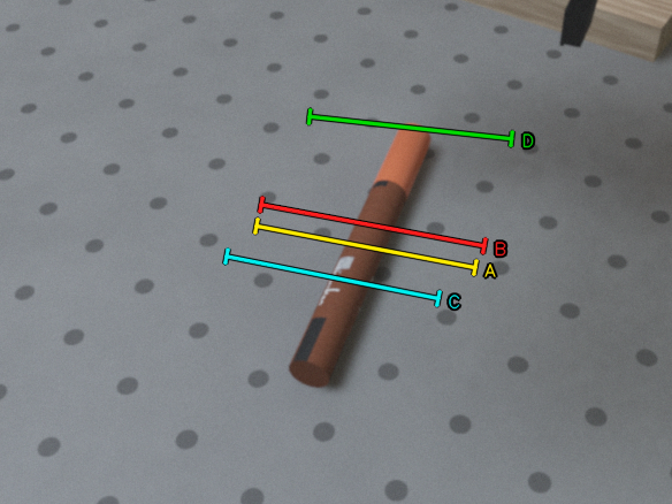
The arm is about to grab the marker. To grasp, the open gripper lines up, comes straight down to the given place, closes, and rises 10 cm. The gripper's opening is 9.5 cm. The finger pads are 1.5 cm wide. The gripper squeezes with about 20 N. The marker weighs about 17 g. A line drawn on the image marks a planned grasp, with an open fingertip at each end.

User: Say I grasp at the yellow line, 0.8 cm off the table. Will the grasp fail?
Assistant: No
